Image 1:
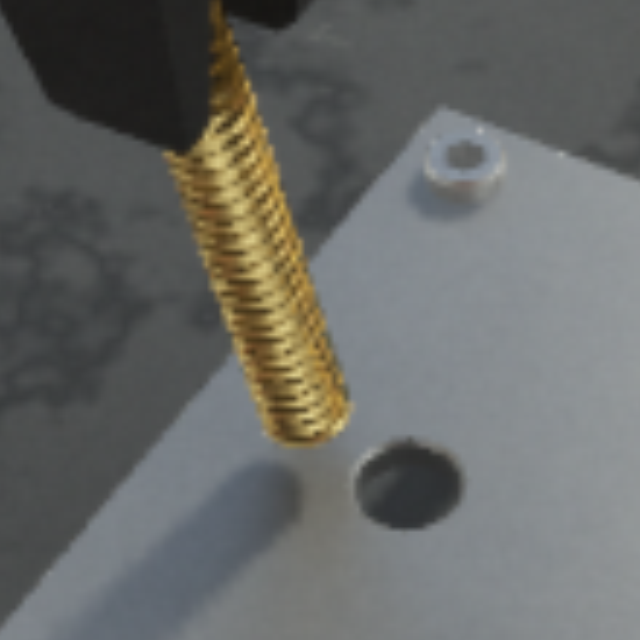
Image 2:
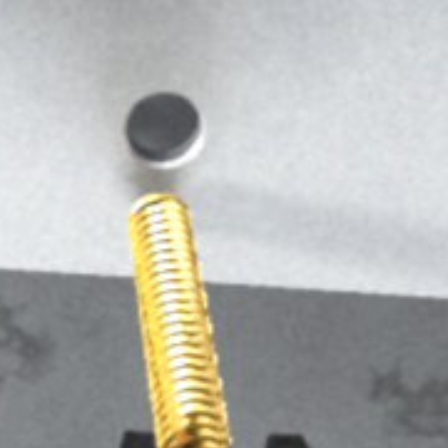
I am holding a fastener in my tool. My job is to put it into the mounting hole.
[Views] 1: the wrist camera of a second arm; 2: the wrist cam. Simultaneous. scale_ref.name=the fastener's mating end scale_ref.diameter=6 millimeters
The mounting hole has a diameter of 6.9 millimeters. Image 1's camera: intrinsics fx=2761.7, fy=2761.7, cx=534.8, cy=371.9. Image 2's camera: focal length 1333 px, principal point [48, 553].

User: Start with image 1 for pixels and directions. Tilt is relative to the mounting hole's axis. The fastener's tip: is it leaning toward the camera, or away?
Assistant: toward
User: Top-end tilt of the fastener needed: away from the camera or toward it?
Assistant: The top end needs tilting 2° toward the camera.
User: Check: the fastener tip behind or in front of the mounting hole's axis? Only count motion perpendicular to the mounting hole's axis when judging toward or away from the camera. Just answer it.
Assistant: behind
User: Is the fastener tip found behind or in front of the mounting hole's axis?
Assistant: behind
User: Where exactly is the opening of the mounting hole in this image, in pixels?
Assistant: [407, 483]
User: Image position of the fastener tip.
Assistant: [308, 415]
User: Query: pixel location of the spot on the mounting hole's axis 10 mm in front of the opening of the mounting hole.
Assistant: [398, 380]
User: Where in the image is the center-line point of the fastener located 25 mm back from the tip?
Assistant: [211, 133]
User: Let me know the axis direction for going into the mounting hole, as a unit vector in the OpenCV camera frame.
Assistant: [0.02, 0.66, 0.75]
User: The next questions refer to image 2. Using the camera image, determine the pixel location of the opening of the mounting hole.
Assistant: [163, 130]
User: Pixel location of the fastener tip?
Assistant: [158, 216]
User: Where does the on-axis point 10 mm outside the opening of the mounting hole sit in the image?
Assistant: [171, 189]
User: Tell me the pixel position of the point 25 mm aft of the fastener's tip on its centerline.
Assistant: [189, 414]
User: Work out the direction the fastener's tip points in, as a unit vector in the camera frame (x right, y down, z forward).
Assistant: [-0.05, -0.81, 0.59]
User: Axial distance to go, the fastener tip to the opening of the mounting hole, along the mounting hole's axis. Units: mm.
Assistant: 3.1 mm
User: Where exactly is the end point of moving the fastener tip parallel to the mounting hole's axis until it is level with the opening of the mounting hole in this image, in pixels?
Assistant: [156, 198]
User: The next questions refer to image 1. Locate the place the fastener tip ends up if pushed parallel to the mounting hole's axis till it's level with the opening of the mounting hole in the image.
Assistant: [311, 446]
